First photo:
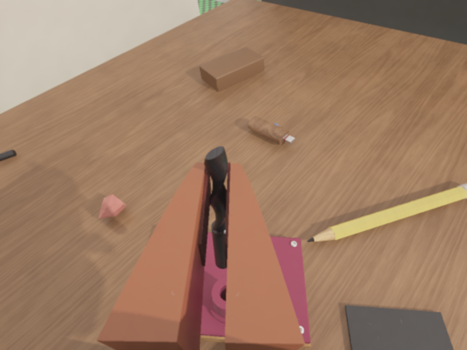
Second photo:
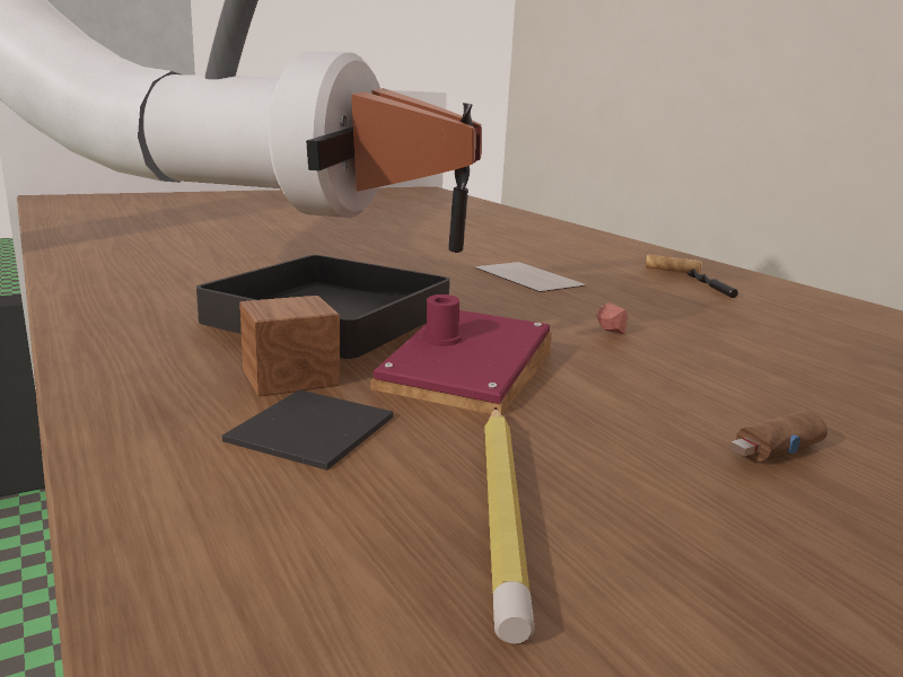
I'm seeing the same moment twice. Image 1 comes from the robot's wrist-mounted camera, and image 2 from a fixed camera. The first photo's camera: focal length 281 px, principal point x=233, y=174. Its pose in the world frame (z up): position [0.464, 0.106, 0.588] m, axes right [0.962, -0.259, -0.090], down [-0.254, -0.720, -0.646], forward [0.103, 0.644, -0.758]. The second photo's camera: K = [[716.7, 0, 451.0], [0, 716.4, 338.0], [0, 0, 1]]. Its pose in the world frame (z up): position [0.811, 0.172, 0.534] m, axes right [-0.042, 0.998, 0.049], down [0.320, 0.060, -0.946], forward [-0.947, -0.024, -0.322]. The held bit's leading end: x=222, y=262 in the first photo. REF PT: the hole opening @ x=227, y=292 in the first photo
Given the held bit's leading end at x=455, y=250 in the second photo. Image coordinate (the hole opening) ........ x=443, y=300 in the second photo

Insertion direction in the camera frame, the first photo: [-0.01, 0.64, 0.77]
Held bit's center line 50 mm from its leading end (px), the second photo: x=464, y=147
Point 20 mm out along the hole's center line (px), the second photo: x=443, y=262
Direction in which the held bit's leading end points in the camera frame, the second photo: [-0.08, 0.91, 0.41]
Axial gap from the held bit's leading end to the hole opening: 26.1 mm
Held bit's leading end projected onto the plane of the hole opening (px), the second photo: x=454, y=300
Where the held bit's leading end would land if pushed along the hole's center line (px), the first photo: x=224, y=281
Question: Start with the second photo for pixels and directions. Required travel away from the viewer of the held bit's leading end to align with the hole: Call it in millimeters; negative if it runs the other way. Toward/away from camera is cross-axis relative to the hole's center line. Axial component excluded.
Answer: -0.1
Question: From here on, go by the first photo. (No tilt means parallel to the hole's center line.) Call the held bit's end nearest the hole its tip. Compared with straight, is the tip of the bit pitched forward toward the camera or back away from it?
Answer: The tip is pitched forward toward the camera.
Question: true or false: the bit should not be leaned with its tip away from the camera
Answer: false
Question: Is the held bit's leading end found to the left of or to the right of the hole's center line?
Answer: Left
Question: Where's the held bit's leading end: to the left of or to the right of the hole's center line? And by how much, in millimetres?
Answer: Left, 1.6 mm
